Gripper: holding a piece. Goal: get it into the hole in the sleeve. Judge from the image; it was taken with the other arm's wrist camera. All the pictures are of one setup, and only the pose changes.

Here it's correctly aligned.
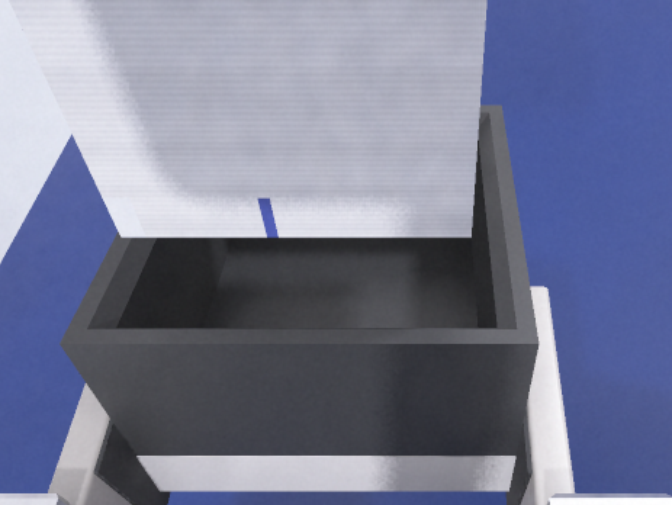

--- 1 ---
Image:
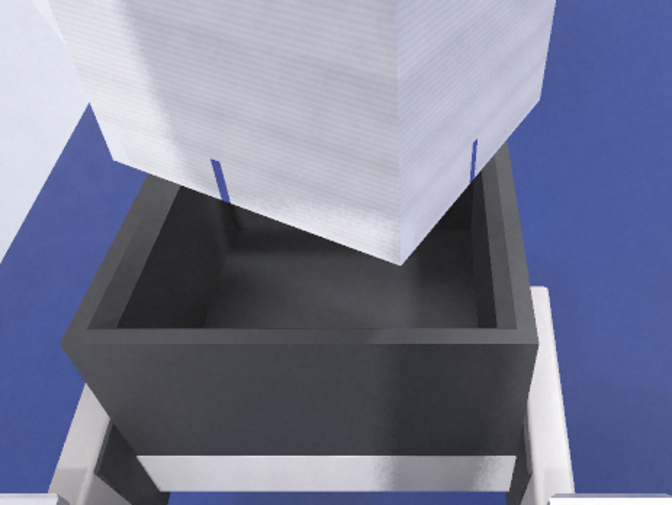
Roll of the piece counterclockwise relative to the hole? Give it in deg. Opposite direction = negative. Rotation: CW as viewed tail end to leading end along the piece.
-28
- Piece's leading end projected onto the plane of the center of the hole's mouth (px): (350, 203)
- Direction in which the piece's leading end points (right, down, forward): [-0.02, 0.66, 0.75]

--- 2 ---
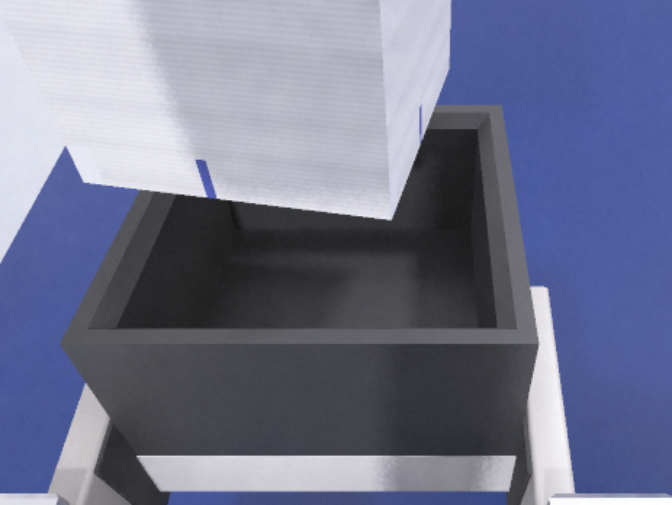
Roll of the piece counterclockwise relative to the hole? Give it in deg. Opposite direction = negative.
-11
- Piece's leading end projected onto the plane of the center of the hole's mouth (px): (297, 172)
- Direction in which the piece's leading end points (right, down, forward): [0.00, 0.66, 0.75]

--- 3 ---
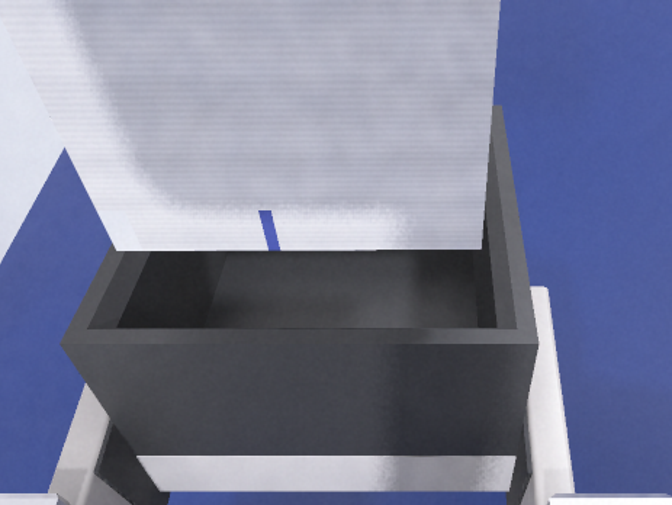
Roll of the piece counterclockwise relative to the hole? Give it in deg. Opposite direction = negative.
0
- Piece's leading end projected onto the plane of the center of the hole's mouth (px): (329, 214)
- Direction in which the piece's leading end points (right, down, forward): [0.01, 0.66, 0.75]

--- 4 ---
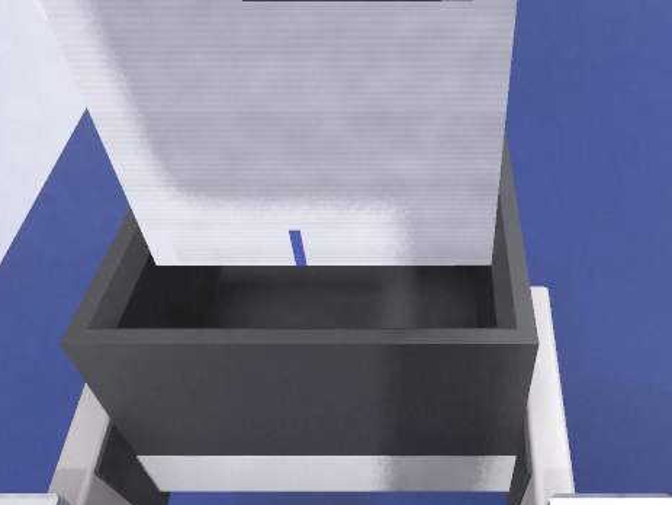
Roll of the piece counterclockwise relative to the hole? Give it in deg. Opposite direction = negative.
0
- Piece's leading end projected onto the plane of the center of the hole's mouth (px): (343, 200)
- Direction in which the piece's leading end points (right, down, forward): [0.00, 0.66, 0.75]
